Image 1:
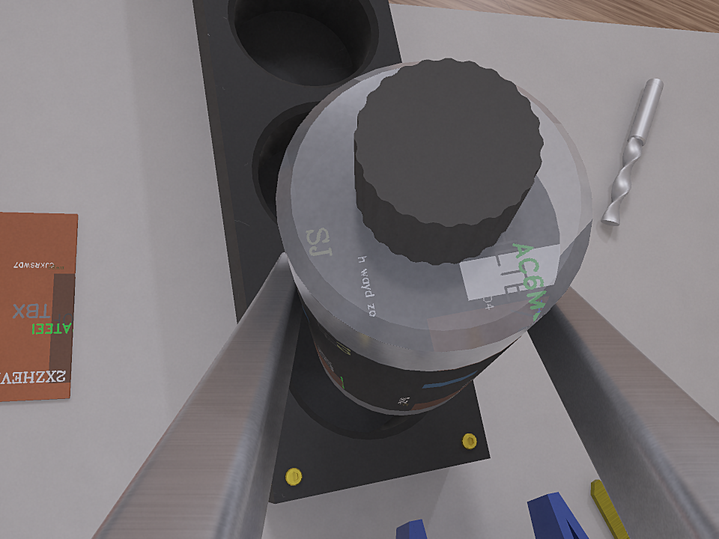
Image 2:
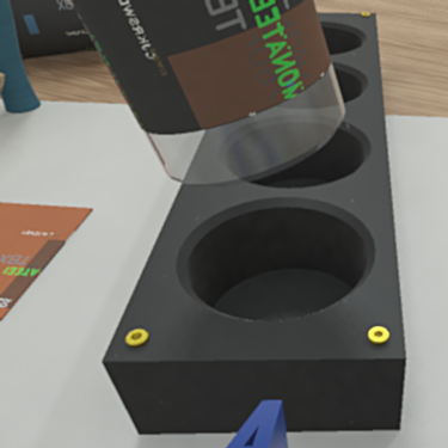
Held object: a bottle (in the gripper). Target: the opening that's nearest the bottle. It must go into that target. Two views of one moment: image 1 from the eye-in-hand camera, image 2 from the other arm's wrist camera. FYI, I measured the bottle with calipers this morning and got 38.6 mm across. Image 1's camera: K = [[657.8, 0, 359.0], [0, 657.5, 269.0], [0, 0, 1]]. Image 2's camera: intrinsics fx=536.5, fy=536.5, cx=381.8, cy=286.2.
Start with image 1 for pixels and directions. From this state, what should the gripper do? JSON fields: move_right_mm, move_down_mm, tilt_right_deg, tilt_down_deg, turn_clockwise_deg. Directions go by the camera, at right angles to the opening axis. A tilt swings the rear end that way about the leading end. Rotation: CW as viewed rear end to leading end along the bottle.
{"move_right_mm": 0.7, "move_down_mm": -1.0, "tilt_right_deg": 15, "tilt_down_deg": 1, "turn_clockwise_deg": 0}
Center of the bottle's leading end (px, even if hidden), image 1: [398, 331]
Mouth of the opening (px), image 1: [366, 349]
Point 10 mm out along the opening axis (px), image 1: [377, 342]
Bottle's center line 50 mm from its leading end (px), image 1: [416, 263]
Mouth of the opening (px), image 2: [278, 250]
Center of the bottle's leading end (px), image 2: [258, 143]
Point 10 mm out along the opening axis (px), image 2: [273, 217]
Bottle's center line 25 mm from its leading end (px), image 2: [205, 15]
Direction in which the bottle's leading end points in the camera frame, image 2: [0.24, 0.75, 0.62]
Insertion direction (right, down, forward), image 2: [-0.02, 0.74, 0.68]
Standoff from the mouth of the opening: 29 mm
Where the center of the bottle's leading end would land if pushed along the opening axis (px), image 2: [274, 253]
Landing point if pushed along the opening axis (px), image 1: [364, 352]

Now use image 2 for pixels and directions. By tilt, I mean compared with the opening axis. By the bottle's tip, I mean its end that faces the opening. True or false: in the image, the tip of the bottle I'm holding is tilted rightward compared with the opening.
True

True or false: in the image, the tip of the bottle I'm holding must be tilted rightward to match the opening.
False
